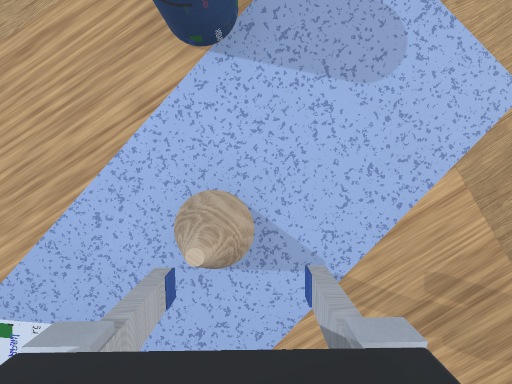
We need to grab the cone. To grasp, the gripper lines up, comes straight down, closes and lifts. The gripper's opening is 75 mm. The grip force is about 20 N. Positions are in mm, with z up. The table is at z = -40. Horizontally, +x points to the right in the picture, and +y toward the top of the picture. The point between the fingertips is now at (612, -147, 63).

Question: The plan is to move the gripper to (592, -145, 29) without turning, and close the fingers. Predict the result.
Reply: It's held firmly, and lifts cleanly.

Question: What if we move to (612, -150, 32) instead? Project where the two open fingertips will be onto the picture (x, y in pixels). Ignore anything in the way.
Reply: (188, 268) and (296, 266)

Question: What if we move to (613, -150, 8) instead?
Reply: (197, 257) and (293, 256)

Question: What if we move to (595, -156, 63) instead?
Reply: (146, 296) and (275, 294)

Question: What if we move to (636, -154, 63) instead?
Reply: (217, 294) and (346, 292)
